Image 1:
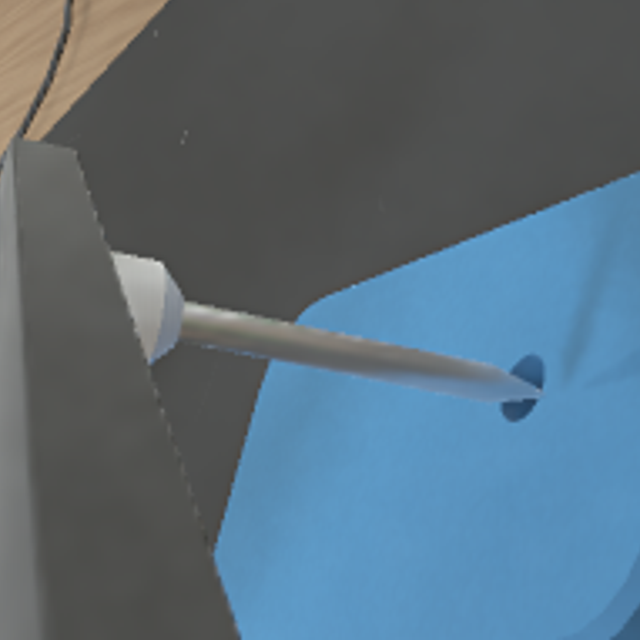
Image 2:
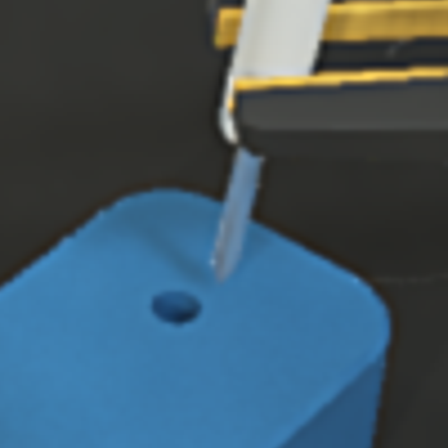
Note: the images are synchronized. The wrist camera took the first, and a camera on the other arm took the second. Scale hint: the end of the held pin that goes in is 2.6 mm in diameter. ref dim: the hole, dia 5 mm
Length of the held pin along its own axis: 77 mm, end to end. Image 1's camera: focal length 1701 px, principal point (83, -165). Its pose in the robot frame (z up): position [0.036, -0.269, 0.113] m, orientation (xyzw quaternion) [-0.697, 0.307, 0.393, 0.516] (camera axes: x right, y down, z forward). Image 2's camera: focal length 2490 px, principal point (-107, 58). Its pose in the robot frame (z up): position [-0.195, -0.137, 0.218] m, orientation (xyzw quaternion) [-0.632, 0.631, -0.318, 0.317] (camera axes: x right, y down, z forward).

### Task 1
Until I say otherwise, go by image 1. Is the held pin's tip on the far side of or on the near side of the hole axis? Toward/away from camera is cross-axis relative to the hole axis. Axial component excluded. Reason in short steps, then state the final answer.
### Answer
Image 1: tip at (543, 394), hole at (522, 387)
Image 2: tip at (219, 283), hole at (176, 307)
Let g be the gap along the axis, d the offset away from image 1's camera, and s the offset downward in image 1
s ≈ -0.2 mm
In image 1 it looks -1.4 mm out along the axis: 0.87 g + 0.5 d = -1.4
In image 2 it looks 4.1 mm across the axis (right is positive): -0.85 d + 0.53 s = 4.1
Solving: g = 1.2 mm, d = -4.9 mm
=> Near side

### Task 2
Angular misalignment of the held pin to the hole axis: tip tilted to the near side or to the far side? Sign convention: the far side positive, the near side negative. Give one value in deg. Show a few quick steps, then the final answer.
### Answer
If it were straight, the held pin would be seen about 60° from end-on
It's seen about 65° from end-on
Its tail end leans 65 - 60 = 5° to the far side, so its tip points to the near side
=> -5

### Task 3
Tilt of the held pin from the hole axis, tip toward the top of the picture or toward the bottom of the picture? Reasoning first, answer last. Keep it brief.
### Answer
Tip at (543, 394)
20 mm back along its center line: (260, 337)
If it were straight, that would be at (292, 264)
The difference has a component of 79.9 px toward the bottom of the picture
At about 15.47 px/mm, that's 79.9 / 15.47 = 5.2 mm
Its tail end leans asin(5.2 / 20) = 15° that way, so its tip points toward the top of the picture
=> Up
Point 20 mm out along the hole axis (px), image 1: (282, 263)
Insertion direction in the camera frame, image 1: [0.86, 0.48, 0.16]
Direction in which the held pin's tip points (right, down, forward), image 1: [0.97, 0.23, 0.12]
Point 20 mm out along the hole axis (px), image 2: (190, 151)
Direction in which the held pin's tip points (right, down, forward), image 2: [-0.03, 0.61, 0.79]
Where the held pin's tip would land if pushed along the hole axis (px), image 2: (218, 292)
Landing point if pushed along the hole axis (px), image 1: (558, 402)

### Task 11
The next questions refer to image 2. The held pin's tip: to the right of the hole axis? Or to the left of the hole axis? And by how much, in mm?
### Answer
4.1 mm right
